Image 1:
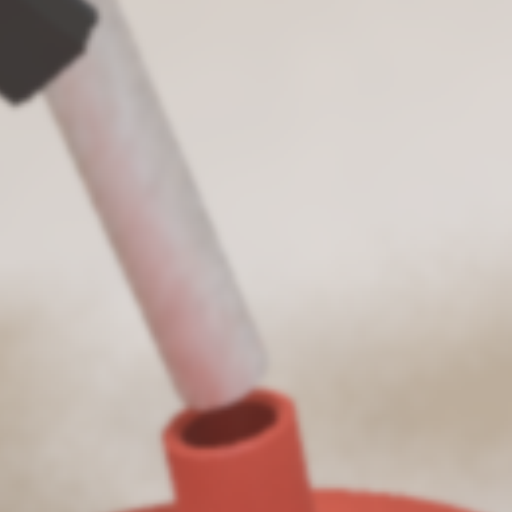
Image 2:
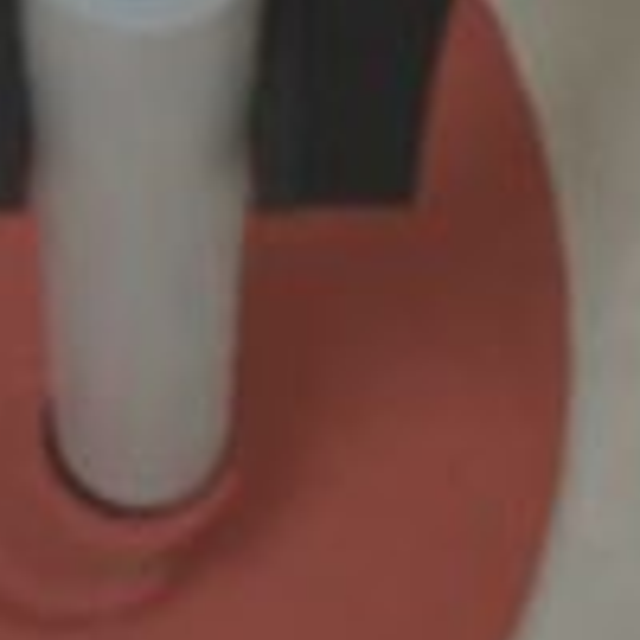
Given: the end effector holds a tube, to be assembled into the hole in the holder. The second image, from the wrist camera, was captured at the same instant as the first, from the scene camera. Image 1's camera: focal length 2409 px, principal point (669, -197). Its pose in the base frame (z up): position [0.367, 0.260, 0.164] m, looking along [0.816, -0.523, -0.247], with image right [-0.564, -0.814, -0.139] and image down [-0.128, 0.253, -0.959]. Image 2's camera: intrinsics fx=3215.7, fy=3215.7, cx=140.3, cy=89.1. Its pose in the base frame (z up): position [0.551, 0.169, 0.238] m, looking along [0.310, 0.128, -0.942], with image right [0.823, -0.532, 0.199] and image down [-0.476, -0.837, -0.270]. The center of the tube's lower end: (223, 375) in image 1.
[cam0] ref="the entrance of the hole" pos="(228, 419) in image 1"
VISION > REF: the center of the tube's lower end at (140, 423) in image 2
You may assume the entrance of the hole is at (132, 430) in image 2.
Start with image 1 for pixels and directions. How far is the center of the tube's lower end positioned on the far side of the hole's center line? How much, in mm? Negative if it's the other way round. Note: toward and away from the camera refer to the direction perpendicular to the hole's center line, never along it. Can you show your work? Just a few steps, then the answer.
Image 1: tip at (223, 375), hole at (228, 419)
Image 2: tip at (140, 423), hole at (132, 430)
Let g be the gap along the axis, d the offset away from image 1's camera, and s the offset to the right in image 1
s ≈ 0.4 mm
In image 1 it looks 4.7 mm out along the axis: 0.9 g + 0.45 d = 4.7
In image 2 it looks 0.6 mm out along the axis: 0.26 g + 0.85 d - 0.46 s = 0.6
Solving: g = 5.6 mm, d = -0.8 mm
Answer: -0.8
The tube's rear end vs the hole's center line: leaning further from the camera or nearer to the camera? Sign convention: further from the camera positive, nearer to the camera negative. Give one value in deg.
-9
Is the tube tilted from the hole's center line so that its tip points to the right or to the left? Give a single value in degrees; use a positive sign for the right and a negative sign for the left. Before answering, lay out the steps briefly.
Tip at (223, 375)
30 mm back along its center line: (127, 156)
If it were straight, that would be at (171, 122)
The difference has a component of 48.8 px to the left
At about 9.73 px/mm, that's 48.8 / 9.73 = 5.0 mm
Its rear end leans asin(5.0 / 30) = 10° that way, so its tip points to the right
Answer: 10
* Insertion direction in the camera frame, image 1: [0.14, 0.96, 0.25]
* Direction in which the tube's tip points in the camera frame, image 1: [0.25, 0.87, 0.43]
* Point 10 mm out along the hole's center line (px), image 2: (165, 401)
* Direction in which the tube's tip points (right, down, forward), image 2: [0.00, 0.39, 0.92]
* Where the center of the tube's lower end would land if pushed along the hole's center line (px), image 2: (123, 438)
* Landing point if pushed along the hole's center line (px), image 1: (232, 421)
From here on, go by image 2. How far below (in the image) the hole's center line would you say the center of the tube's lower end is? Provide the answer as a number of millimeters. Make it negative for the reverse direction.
0.6
